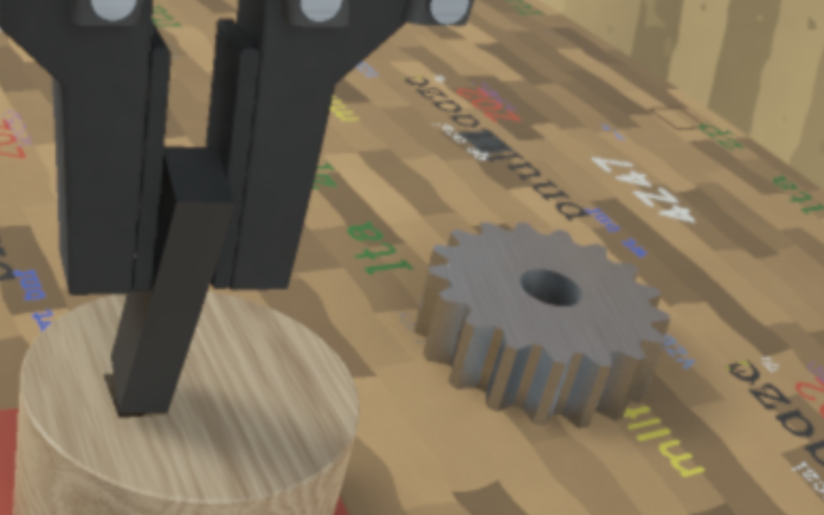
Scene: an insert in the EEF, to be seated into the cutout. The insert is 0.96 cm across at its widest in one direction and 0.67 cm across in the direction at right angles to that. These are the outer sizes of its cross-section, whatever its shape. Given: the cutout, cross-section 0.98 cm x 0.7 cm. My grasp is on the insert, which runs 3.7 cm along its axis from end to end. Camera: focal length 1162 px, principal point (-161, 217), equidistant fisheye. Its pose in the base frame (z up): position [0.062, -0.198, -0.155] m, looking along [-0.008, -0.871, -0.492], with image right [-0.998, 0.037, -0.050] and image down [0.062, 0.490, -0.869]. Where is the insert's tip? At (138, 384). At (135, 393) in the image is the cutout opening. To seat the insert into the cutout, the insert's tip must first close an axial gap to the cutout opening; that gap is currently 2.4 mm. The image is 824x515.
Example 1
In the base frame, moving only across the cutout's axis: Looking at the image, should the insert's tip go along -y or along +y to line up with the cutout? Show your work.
Move right ≈ -0.3 mm, along [-0.95, 0.32, 0.00]
Move farther from the camera ≈ 0.9 mm, along [-0.32, -0.95, 0.00]
y: -0.3 × 0.32 + 0.9 × -0.95 = -1.0 mm
=> -y
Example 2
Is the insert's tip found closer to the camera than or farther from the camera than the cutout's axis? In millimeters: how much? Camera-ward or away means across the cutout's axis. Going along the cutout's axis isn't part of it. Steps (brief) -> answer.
Bottom at (138, 384), cutout at (135, 393)
Gap along the axis ≈ 2.4 mm
Pushed straight in, it lands at (137, 398)
Its miss has a component of 4.1 px closer to the camera
Scale that way ≈ 4.53 px/mm
Offset = 4.1 / 4.53 = 0.9 mm
=> 0.9 mm closer
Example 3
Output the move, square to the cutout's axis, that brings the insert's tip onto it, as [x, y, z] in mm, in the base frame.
[0.0, -1.0, 0.0]
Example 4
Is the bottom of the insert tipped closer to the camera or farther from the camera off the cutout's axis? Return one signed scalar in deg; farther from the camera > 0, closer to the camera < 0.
+12
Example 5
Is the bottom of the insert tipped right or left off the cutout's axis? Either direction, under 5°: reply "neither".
left
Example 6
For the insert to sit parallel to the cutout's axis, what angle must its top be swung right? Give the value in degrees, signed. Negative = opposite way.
-6
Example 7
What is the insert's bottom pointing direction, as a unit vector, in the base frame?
[0.04, -0.23, -0.97]
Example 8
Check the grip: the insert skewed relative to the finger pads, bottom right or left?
left
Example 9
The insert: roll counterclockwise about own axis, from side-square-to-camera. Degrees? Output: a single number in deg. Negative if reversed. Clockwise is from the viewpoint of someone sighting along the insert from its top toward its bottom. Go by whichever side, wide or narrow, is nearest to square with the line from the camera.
+21
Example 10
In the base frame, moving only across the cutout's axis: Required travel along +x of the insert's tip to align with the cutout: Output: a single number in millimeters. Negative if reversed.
0.0
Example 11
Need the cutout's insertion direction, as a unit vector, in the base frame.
[0.00, 0.00, -1.00]
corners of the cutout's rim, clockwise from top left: (102, 374), (150, 369), (168, 413), (118, 418)
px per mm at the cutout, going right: 7.3
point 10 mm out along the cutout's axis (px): (142, 333)
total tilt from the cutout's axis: 14°
